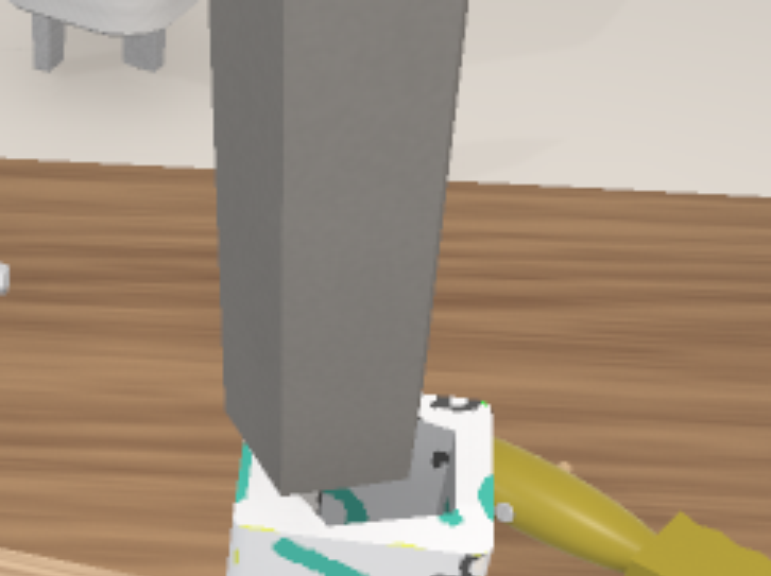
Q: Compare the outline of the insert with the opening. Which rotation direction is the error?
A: Clockwise
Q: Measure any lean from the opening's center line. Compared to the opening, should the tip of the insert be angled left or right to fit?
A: Left.
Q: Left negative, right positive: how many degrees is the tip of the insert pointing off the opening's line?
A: 4°
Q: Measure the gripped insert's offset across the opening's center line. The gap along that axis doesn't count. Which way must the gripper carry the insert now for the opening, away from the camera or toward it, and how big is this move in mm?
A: Toward the camera, 1 mm.
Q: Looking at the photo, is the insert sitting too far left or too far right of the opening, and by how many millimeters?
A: Too far left, 4 mm
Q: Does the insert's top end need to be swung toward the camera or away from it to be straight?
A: The top end needs to be swung away from the camera.
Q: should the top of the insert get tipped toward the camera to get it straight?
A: no
